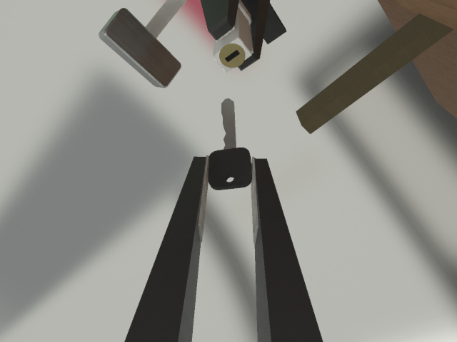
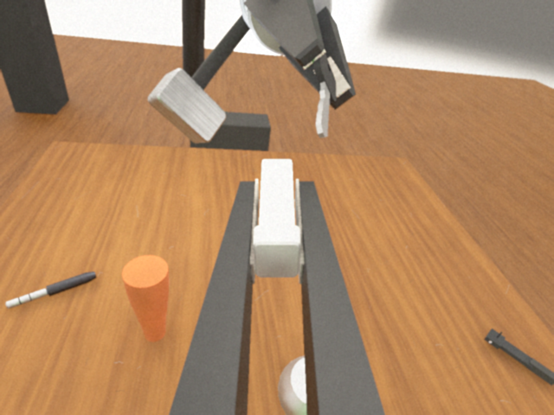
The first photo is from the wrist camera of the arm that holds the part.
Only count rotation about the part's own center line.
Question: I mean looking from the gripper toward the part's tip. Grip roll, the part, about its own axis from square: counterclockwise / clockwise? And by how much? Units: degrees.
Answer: Counterclockwise, 12°
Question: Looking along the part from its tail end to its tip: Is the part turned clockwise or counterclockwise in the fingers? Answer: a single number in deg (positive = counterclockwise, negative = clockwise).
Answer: 12
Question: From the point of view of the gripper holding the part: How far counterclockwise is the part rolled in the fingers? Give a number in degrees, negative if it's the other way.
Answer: 12
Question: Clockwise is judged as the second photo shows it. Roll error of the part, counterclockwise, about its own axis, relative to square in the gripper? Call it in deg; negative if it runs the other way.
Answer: -12
